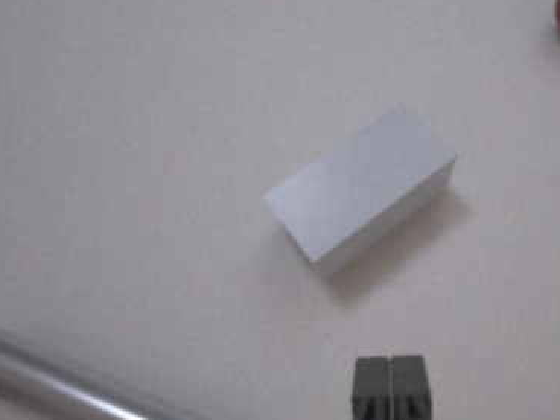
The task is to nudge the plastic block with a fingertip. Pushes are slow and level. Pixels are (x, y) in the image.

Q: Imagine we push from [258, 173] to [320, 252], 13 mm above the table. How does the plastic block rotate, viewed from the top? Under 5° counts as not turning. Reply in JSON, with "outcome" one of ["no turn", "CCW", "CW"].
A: {"outcome": "CCW"}

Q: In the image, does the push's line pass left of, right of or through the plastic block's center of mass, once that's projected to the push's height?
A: Left of it

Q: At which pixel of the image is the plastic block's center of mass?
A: [363, 190]
